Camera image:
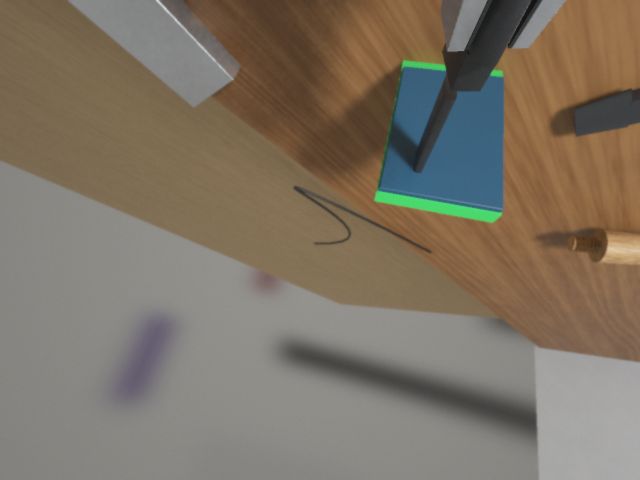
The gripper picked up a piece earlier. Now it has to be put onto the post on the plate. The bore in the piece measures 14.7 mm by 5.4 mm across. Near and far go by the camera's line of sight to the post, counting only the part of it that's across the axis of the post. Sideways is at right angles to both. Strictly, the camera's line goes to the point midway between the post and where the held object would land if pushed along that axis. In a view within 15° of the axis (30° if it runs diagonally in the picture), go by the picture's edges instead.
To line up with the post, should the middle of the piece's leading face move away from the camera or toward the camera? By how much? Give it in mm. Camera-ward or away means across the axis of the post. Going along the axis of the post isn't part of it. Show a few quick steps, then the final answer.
Leading end at x=460, y=70, post at x=451, y=85
Gap along the axis ≈ 9.1 mm
Pushed straight on, it lands at x=449, y=96
Its miss has a component of 10.4 px toward the camera
Scale that way ≈ 2.08 px/mm
Offset = 10.4 / 2.08 = 5.0 mm
So: away, 5.0 mm

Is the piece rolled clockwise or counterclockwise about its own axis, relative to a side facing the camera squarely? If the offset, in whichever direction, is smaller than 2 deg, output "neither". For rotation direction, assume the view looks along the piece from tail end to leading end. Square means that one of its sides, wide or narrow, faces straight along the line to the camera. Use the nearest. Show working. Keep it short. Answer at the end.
Across its leading end, its midline runs from x=445, y=70 to x=475, y=70
Square to the camera, that would run from x=446, y=66 to x=474, y=75
So it's rolled about 27° counterclockwise
So: counterclockwise

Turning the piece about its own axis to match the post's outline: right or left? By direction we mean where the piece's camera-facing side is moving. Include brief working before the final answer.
Across its leading end, its midline runs from x=445, y=70 to x=475, y=70
Matched to the post, that would run from x=445, y=68 to x=475, y=73
So it's rolled about 13° right
So: left

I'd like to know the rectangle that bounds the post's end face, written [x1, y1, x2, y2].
[443, 72, 458, 100]

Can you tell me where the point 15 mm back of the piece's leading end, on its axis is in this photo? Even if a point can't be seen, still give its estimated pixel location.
x=486, y=16

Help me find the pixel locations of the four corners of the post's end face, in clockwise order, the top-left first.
x=446, y=72, x=458, y=73, x=456, y=100, x=443, y=99

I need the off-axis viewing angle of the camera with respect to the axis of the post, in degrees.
54 deg

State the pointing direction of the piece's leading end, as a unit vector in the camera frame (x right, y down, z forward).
[0.03, 0.37, 0.93]

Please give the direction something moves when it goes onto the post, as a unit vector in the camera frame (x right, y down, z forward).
[0.06, 0.38, 0.92]

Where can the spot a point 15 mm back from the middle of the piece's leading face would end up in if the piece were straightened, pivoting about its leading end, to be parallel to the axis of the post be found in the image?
x=484, y=16
